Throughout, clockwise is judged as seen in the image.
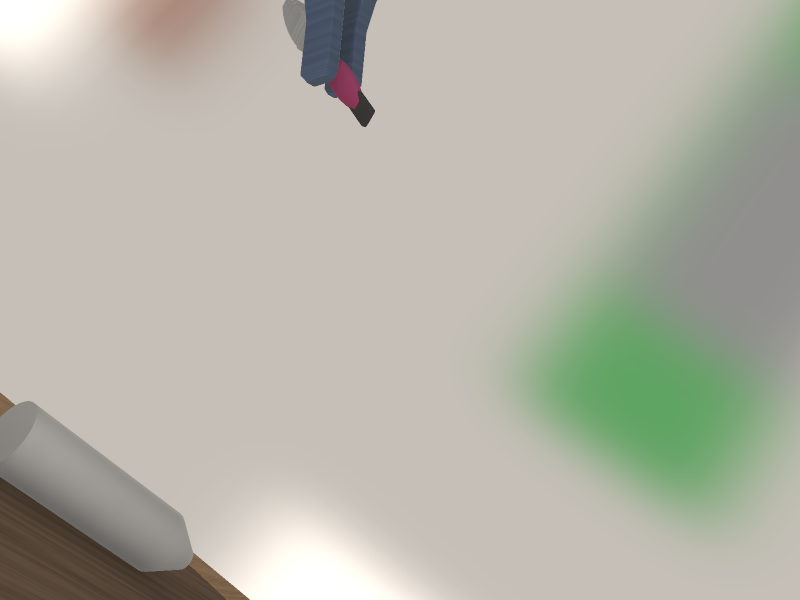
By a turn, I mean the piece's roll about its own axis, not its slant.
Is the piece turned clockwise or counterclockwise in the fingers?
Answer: Counterclockwise
